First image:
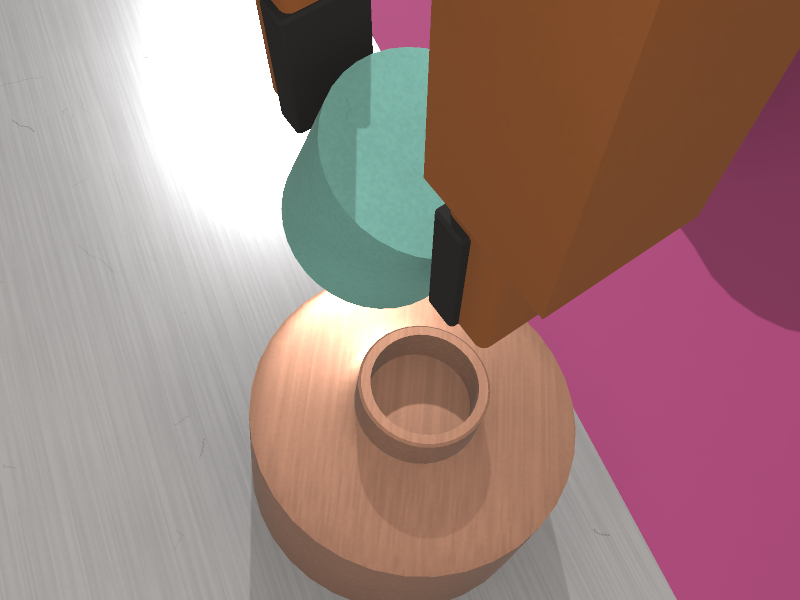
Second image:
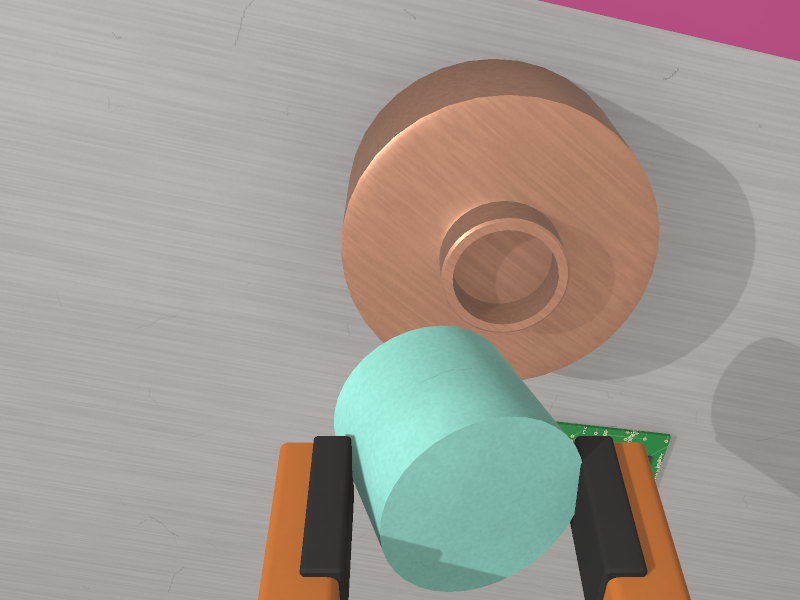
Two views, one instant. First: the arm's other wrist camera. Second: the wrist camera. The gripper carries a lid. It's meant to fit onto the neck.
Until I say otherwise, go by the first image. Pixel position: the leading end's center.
(375, 217)

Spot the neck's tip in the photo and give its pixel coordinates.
(425, 383)

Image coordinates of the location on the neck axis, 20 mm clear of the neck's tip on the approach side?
(440, 340)

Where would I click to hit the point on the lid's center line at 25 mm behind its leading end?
(420, 161)

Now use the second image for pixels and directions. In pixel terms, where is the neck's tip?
(505, 278)

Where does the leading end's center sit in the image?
(423, 406)

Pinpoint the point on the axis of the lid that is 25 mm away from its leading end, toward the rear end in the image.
(474, 491)

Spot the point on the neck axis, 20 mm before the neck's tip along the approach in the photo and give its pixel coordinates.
(516, 323)

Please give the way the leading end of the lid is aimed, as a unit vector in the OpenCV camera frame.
[-0.31, -0.45, 0.84]

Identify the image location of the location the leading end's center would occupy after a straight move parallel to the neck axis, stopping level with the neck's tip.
(419, 299)

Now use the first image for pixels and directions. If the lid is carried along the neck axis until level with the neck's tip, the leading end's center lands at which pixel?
(355, 327)

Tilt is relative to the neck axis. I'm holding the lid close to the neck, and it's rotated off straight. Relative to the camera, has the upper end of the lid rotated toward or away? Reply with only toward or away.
toward

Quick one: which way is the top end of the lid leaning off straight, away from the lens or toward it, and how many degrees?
Toward the lens, 12°

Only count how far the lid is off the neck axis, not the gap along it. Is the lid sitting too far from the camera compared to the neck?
Yes

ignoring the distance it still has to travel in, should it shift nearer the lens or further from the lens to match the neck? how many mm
nearer the lens, 9 mm

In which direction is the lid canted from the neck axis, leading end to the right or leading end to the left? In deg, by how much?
left, 14°

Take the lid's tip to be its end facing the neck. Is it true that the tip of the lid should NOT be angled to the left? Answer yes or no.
yes

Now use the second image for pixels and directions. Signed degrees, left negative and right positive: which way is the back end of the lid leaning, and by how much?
+18°

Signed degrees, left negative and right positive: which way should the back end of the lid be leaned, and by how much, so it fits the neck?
-18°

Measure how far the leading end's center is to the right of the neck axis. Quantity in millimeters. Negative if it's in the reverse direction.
-20
